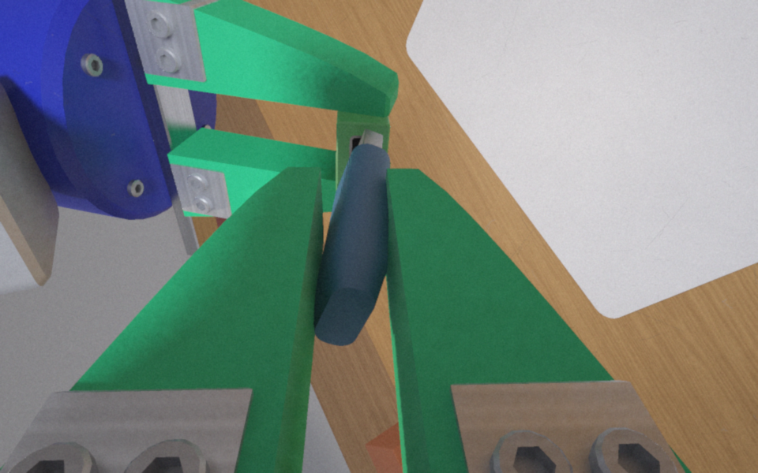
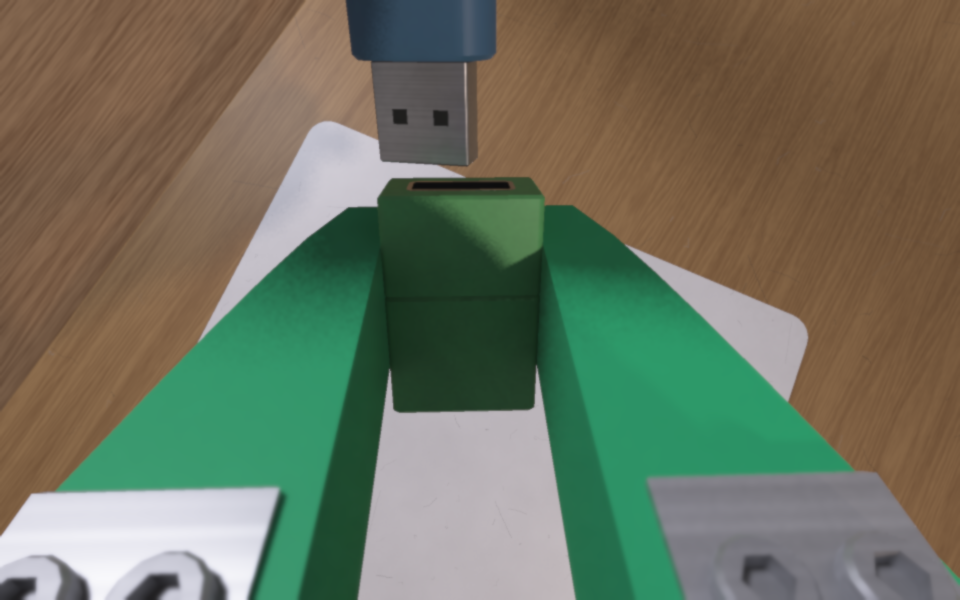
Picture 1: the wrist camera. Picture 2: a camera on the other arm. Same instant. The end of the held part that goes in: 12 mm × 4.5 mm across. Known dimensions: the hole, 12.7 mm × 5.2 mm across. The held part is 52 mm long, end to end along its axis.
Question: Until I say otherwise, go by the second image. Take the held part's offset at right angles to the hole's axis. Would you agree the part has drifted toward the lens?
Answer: No

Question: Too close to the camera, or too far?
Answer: Too far.
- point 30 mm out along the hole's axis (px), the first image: [364, 235]
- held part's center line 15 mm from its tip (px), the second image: [422, 30]
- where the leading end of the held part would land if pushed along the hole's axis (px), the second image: [430, 185]

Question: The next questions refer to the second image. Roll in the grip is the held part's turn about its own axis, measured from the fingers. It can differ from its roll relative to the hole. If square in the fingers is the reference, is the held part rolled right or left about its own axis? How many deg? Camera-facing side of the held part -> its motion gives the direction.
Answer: left, 20°
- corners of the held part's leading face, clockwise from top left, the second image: [379, 162], [393, 154], [478, 159], [468, 167]
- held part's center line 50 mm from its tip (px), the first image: [345, 308]
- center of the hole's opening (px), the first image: [361, 161]
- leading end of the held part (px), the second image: [429, 160]
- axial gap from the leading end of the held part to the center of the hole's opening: 3.2 mm
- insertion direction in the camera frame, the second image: [0.00, 0.92, 0.39]
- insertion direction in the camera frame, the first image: [-0.05, -0.63, 0.77]

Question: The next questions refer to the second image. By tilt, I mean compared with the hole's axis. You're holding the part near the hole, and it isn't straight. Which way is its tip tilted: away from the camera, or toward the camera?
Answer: away

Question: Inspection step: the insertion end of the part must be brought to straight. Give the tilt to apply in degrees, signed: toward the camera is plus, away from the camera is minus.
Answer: 5°

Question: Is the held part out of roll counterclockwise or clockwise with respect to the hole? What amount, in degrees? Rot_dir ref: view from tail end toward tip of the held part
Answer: clockwise, 18°

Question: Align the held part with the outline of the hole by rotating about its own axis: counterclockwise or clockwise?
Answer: counterclockwise

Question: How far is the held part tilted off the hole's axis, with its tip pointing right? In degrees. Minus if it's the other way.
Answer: 1
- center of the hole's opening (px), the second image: [461, 185]
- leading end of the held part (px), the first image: [365, 152]
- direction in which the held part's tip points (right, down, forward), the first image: [0.03, -0.62, 0.78]
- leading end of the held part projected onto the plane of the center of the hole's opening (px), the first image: [364, 146]
